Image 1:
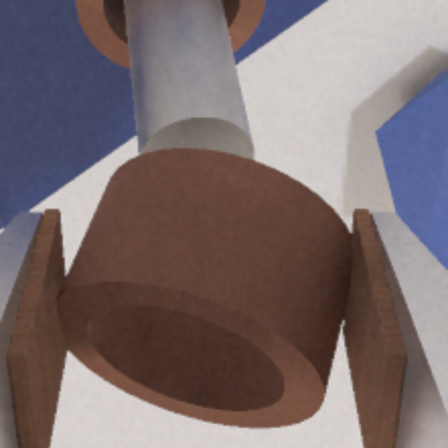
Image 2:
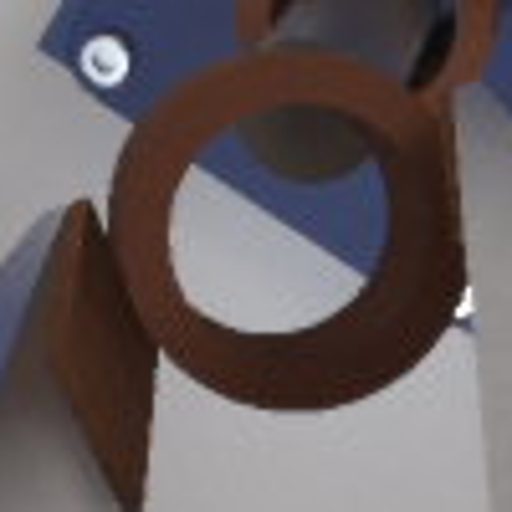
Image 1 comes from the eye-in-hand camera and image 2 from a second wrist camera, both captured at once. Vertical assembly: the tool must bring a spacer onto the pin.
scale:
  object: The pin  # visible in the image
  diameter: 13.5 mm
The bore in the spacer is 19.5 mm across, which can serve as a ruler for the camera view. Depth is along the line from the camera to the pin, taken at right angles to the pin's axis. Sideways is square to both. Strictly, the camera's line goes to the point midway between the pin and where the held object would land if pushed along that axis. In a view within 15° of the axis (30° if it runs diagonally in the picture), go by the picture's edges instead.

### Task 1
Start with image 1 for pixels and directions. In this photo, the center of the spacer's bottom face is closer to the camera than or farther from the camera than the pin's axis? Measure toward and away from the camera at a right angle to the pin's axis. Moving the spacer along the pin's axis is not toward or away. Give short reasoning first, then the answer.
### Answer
Image 1: leading end at (229, 230), pin at (197, 160)
Image 2: leading end at (270, 215), pin at (306, 111)
Let g be the gap along the axis, d the offset away from image 1's camera, and s the offset to the right in image 1
s ≈ 2.1 mm
In image 1 it looks 7.6 mm out along the axis: 0.71 g + 0.71 d - 0.01 s = 7.6
In image 2 it looks 8.8 mm out along the axis: 0.35 g - 0.54 d + 0.77 s = 8.8
Solving: g = 14.6 mm, d = -3.8 mm
So: closer

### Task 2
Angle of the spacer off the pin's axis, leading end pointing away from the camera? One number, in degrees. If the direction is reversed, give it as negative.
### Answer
-6
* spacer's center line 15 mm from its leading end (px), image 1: (185, 359)
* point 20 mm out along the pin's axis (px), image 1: (219, 297)
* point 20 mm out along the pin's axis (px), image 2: (260, 187)
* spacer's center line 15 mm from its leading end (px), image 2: (300, 233)
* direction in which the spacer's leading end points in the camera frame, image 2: [-0.15, -0.08, 0.99]
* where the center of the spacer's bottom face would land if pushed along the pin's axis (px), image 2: (303, 158)
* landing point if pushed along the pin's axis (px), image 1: (211, 133)

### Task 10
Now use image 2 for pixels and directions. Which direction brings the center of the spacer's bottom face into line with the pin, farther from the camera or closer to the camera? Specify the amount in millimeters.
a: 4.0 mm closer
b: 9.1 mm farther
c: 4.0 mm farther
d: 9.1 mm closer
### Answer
a

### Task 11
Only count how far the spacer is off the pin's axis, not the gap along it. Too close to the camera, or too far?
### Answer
Too far.
